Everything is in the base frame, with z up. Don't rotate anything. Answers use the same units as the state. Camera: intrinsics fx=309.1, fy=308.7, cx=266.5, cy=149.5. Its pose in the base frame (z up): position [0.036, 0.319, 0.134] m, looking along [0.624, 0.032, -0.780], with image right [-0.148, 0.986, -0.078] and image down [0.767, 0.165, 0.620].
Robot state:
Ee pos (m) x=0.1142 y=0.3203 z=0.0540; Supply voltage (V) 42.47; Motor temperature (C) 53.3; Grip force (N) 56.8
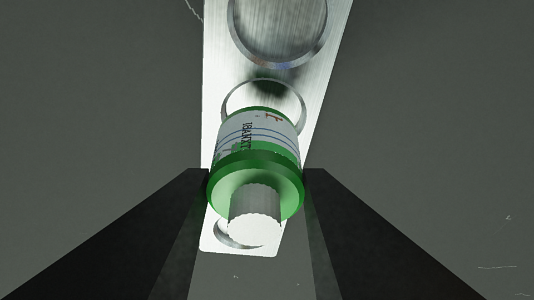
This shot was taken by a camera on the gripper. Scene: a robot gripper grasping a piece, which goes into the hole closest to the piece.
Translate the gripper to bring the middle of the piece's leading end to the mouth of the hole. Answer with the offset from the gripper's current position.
x=-0.0022 y=0.0011 z=-0.0127
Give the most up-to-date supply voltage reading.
42.47 V
